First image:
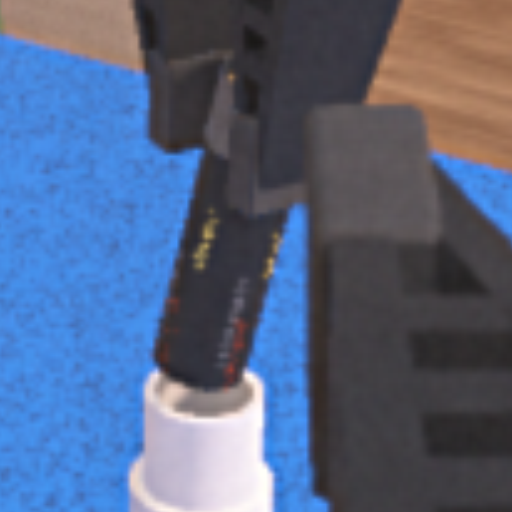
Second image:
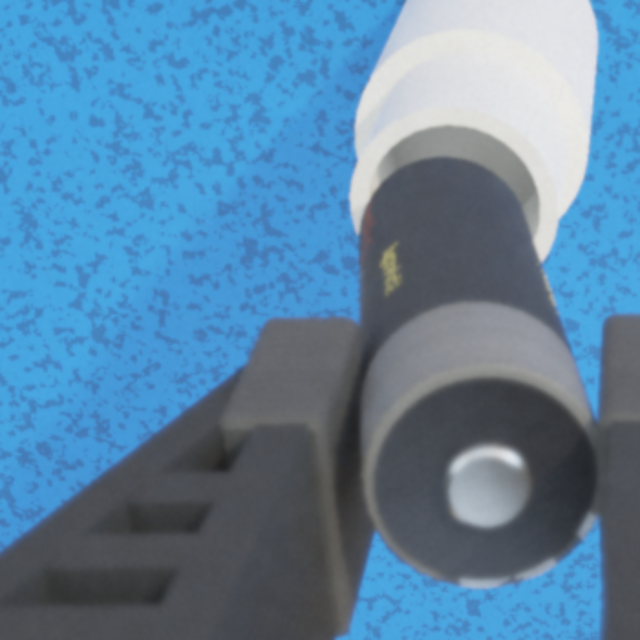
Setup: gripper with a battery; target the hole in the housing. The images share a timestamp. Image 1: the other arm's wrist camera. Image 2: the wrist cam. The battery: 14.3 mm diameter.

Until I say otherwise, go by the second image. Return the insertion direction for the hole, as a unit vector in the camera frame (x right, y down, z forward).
[0.00, -0.50, 0.86]

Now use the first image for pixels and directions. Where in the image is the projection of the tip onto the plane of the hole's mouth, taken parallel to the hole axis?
[197, 390]

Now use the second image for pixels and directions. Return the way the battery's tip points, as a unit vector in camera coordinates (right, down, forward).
[-0.16, -0.40, 0.90]

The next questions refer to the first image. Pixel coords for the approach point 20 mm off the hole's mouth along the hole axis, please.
[209, 273]

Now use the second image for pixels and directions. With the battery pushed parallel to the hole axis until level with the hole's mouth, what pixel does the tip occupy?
[449, 217]

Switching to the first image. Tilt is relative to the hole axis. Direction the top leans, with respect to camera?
Toward the camera.

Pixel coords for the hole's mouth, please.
[204, 390]

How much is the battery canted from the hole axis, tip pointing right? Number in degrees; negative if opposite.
-10

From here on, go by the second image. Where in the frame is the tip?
[444, 238]

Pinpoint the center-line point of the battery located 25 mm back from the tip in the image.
[461, 337]

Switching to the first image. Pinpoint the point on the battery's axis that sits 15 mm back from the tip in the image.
[219, 282]

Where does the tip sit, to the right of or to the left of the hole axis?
Left

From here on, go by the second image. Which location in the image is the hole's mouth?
[454, 207]

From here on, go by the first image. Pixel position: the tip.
[198, 364]

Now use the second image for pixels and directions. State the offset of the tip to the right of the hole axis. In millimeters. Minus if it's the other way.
-0.2

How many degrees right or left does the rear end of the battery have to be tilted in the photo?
7° left.

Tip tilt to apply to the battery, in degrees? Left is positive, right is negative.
-7°
